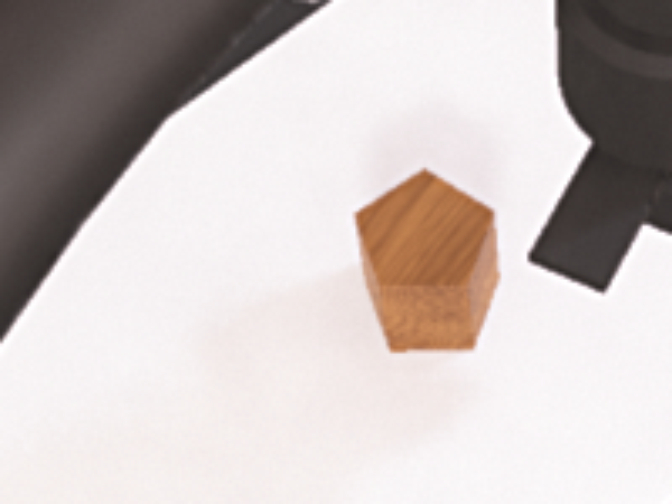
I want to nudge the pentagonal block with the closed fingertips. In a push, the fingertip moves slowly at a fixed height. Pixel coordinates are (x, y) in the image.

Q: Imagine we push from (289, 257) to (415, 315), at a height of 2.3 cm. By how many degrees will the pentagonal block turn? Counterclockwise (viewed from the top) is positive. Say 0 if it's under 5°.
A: 33
